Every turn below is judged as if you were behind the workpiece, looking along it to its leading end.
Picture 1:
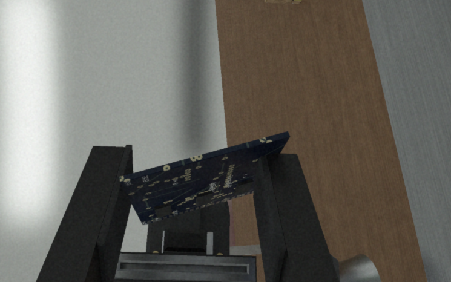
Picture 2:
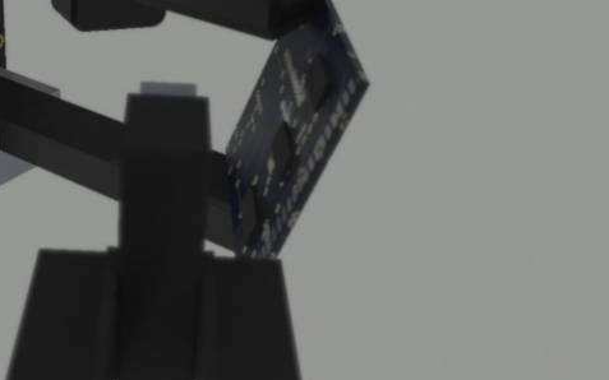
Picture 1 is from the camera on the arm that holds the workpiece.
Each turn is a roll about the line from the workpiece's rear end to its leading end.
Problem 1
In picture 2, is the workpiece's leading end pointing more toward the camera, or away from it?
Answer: Toward
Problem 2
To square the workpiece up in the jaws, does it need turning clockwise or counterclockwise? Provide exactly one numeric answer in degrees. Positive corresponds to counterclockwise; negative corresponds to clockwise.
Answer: -18.4
